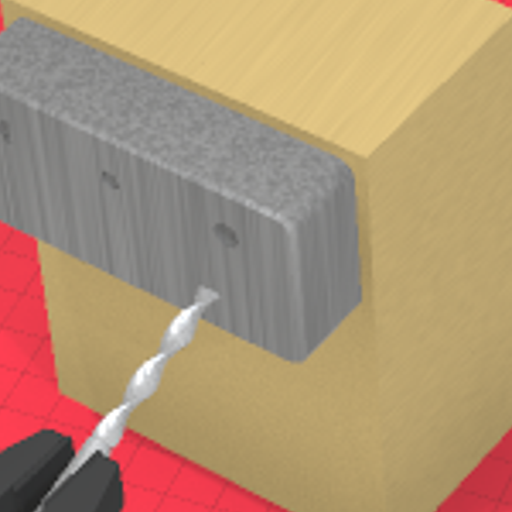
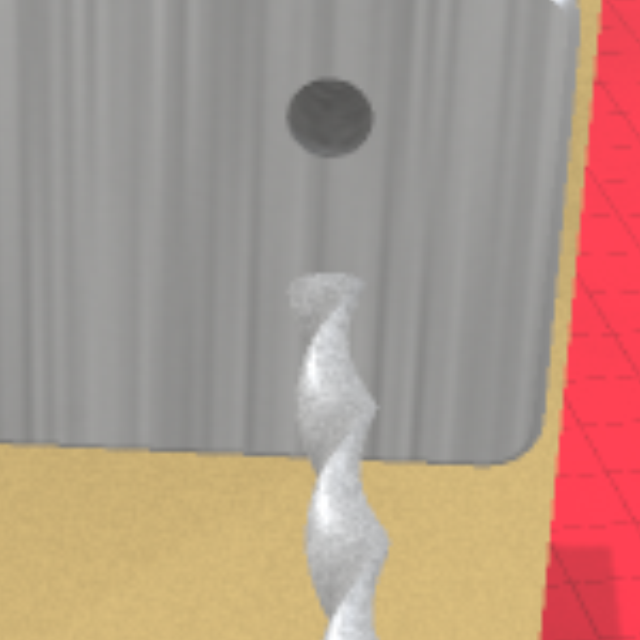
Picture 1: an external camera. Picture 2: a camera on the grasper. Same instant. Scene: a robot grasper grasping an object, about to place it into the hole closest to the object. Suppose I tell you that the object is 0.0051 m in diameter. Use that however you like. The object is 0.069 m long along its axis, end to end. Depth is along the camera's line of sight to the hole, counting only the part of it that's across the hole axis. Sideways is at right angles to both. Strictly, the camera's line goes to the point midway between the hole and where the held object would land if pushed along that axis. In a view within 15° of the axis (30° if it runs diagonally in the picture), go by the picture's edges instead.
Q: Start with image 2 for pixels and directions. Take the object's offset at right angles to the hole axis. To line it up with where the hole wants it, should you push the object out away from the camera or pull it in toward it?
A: Pull in
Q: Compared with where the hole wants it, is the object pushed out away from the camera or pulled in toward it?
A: Pushed out
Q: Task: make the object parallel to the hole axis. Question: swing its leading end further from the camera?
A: Yes
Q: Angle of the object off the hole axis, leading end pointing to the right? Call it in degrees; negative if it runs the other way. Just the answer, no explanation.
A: -5
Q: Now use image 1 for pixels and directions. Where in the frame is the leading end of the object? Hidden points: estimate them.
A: (209, 292)
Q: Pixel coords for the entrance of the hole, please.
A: (225, 235)
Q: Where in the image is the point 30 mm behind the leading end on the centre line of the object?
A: (124, 411)
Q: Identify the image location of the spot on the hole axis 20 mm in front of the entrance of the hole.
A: (160, 298)
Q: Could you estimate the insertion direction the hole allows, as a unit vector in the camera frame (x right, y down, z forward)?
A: [0.62, -0.60, 0.50]
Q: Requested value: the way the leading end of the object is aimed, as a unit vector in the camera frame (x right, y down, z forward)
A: [0.53, -0.74, 0.41]
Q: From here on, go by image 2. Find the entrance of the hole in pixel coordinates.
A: (329, 118)
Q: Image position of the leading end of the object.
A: (326, 286)
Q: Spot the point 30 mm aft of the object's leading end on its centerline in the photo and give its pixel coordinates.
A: (352, 599)
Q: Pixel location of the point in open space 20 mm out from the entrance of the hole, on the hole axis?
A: (322, 256)
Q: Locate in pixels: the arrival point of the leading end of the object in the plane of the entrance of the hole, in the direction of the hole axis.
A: (328, 240)
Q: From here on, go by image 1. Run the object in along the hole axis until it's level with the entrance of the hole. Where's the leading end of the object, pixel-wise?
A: (230, 271)
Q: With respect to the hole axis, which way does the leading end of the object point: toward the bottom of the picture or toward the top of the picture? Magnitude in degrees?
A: Up, 9 degrees
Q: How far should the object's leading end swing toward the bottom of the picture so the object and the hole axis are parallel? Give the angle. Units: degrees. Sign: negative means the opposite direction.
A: 9
